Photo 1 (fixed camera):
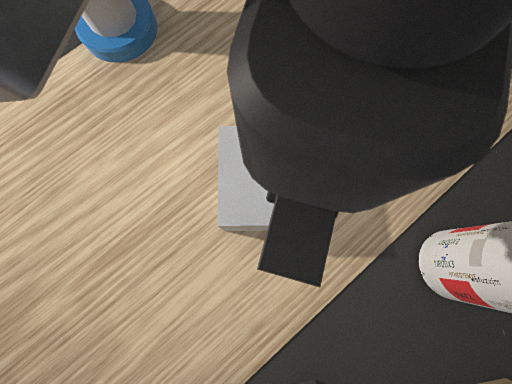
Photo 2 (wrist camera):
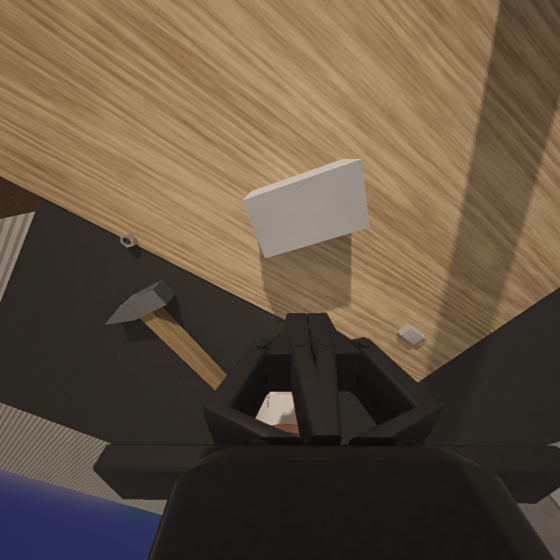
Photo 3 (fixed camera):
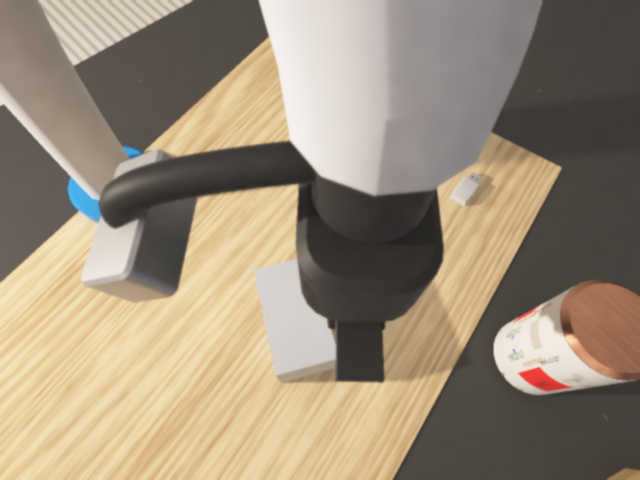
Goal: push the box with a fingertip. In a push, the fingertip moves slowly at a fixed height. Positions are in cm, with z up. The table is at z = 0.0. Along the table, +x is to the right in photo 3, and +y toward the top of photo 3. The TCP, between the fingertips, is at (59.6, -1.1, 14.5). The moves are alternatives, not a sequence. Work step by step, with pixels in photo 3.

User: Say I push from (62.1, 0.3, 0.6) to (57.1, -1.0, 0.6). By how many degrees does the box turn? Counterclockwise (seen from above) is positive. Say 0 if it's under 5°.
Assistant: Center of mass: (295, 319)
Path: (365, 320) to (312, 334)
Looking along the push, its line passes 1.2 cm left of the center of mass.
Pushing on the left turns it clockwise.
Answer: -16

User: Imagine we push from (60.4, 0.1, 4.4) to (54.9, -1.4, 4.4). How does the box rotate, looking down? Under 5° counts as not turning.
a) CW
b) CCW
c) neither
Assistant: Center of mass: (295, 319)
Path: (350, 312) to (285, 329)
Looking along the push, its line passes 1.0 cm left of the center of mass.
Pushing on the left turns it clockwise.
Answer: a

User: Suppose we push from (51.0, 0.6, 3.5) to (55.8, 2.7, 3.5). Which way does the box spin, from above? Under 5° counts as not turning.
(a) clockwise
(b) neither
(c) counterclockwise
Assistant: Center of mass: (295, 319)
Path: (241, 308) to (297, 285)
Looking along the push, its line passes 2.6 cm left of the center of mass.
Pushing on the left turns it clockwise.
Answer: a

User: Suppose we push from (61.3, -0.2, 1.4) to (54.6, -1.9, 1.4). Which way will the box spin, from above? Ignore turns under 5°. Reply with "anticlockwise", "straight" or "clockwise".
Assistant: Center of mass: (295, 319)
Path: (358, 323) to (284, 343)
Looking along the push, its line passes 1.4 cm left of the center of mass.
Pushing on the left turns it clockwise.
Answer: clockwise
